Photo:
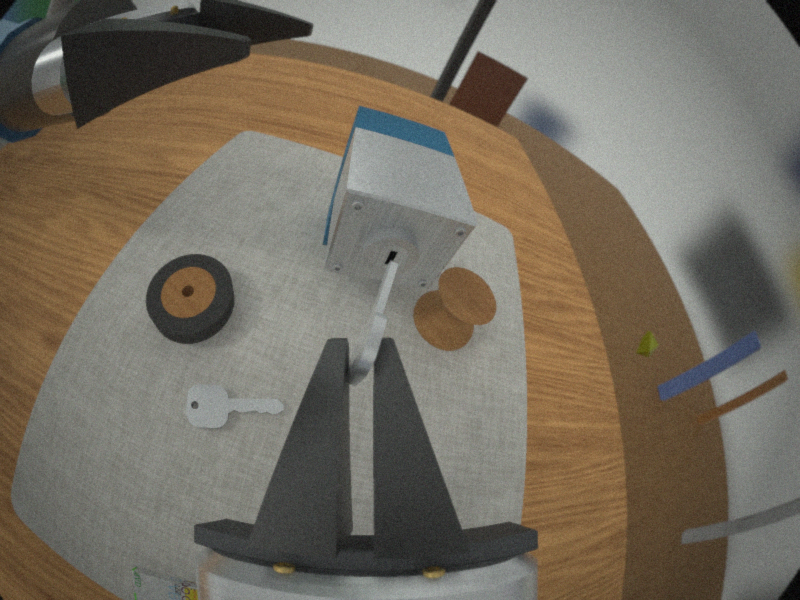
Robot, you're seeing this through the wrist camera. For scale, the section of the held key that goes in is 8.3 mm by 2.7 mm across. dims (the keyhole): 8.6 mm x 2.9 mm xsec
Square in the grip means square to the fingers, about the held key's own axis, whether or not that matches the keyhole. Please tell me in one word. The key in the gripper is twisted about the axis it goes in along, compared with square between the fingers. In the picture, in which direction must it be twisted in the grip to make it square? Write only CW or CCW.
CCW
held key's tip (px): [392, 263]
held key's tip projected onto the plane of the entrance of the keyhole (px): [392, 251]
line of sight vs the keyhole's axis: 49°
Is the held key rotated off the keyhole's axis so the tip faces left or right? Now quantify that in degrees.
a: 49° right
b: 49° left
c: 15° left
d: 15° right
d
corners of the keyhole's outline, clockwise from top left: [391, 250], [398, 251], [390, 265], [384, 263]
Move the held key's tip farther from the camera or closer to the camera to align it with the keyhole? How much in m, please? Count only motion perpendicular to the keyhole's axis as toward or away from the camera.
0.0037 m farther
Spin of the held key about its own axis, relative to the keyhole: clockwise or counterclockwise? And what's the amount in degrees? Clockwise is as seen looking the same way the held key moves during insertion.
3° clockwise
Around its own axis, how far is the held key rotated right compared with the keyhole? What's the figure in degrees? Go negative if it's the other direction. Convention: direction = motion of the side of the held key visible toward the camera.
3
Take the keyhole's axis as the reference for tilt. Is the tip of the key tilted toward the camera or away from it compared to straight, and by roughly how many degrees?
Away from the camera, 6°
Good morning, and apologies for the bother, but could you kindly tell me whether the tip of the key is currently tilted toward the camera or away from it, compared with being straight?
Away
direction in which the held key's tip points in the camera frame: [0.23, -0.78, 0.59]
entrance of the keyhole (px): [391, 257]
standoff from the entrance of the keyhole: 0.0062 m
